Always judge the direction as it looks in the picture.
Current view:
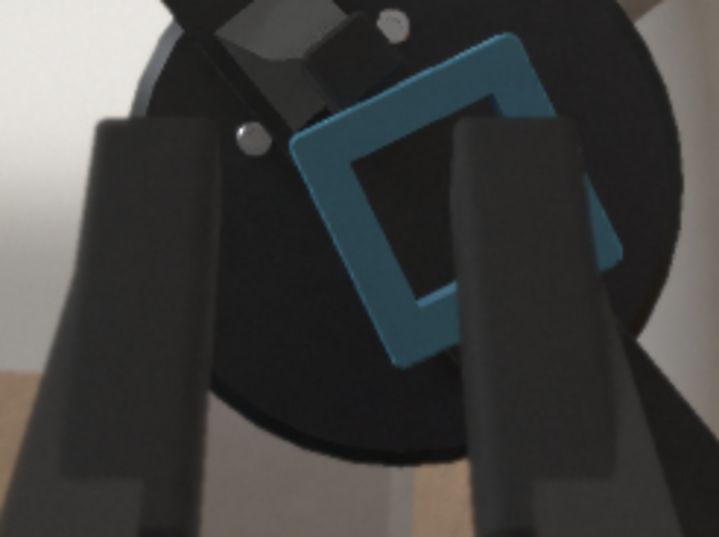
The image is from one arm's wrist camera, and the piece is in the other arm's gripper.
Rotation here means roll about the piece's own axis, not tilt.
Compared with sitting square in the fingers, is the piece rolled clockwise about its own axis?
Yes

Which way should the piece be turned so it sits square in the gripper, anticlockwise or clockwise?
Anticlockwise
